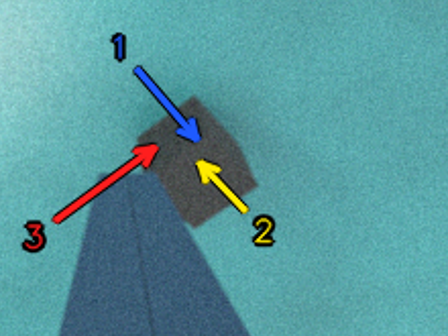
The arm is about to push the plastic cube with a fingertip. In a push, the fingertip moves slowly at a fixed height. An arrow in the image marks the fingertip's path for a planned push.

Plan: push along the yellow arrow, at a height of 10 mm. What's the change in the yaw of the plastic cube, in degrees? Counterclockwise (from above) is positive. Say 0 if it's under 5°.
0
